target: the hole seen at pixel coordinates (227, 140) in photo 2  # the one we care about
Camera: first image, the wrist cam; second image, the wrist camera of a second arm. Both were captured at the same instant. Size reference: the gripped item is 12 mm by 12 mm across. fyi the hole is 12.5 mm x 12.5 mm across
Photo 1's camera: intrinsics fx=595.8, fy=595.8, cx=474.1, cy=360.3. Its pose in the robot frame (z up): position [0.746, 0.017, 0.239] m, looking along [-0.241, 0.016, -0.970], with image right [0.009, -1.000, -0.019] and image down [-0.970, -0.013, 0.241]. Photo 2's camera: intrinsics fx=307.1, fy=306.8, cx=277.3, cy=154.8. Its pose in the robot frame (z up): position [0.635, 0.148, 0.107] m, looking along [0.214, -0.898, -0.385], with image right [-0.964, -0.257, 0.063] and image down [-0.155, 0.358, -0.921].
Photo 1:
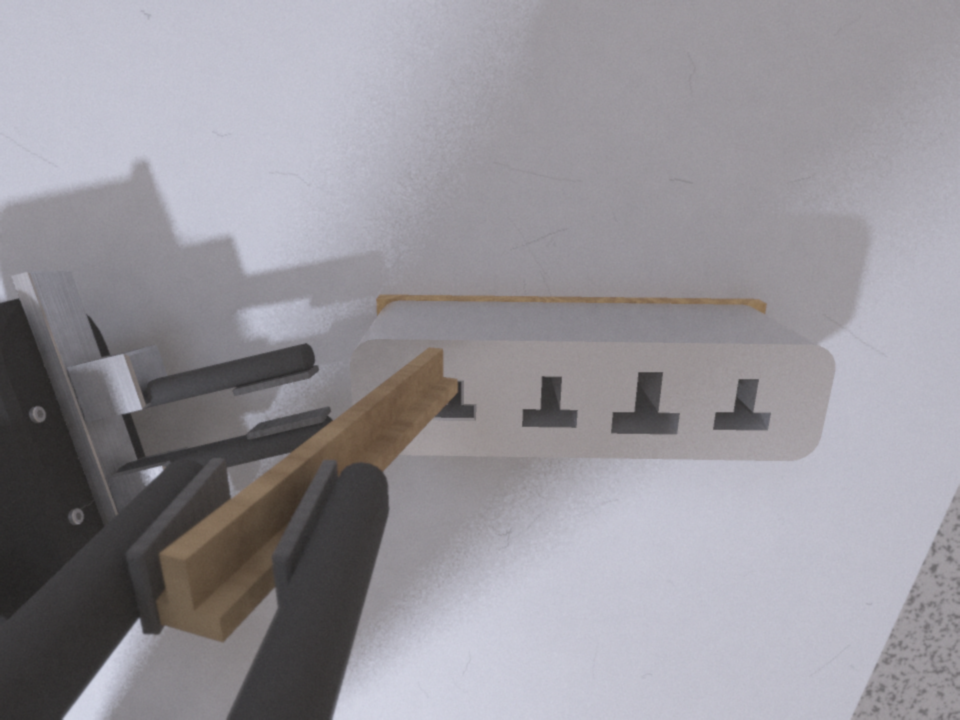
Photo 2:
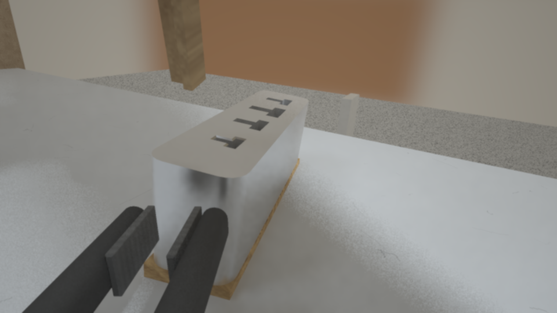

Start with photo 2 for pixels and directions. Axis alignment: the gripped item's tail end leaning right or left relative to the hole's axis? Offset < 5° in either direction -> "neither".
left
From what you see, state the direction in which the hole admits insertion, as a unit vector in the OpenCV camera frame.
[-0.14, 0.90, 0.40]
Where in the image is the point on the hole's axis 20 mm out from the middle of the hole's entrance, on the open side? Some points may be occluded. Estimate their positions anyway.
(230, 97)
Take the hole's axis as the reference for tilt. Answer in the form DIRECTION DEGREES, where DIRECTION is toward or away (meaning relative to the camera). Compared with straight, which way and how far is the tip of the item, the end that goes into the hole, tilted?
away 15.2
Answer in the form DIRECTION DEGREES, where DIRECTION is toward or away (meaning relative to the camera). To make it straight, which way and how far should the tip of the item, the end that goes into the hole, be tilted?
toward 15.2
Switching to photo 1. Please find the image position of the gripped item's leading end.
(436, 369)
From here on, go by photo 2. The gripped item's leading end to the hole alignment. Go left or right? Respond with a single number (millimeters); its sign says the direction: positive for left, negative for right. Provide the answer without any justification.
-18.7
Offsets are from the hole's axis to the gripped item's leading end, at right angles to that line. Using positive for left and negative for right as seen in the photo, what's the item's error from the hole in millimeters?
+18.7 mm
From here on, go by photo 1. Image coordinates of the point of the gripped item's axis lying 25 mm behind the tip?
(397, 403)
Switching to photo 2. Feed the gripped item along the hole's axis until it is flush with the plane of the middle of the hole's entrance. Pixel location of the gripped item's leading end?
(185, 133)
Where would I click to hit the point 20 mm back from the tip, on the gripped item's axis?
(180, 34)
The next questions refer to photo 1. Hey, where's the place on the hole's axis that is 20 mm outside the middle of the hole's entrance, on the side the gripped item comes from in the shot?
(450, 427)
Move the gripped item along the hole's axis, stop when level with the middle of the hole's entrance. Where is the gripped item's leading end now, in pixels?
(442, 343)
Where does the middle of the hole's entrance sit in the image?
(454, 400)
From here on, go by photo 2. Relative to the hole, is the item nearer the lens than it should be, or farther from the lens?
Farther
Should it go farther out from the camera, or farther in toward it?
Farther in toward the camera, 5.1 mm.
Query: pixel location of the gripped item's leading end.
(186, 82)
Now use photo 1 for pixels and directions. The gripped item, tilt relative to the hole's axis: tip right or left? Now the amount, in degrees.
right, 16.4°
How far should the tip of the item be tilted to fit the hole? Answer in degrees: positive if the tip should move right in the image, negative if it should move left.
-16.4°
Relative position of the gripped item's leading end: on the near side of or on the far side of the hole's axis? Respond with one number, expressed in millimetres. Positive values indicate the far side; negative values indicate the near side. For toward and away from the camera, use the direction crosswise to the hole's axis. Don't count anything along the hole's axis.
-18.2
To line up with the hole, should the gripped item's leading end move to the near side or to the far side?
far side
